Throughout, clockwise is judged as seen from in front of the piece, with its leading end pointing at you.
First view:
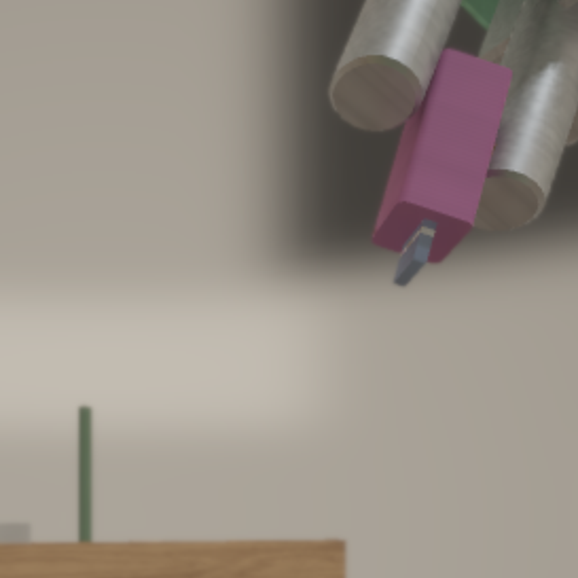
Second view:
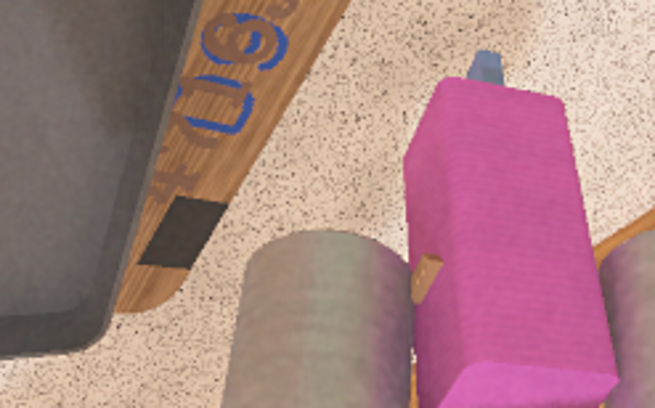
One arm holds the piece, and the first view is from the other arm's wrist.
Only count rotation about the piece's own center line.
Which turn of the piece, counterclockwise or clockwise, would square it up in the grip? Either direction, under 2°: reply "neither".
clockwise

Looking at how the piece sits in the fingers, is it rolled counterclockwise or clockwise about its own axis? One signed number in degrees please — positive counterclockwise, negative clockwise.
22
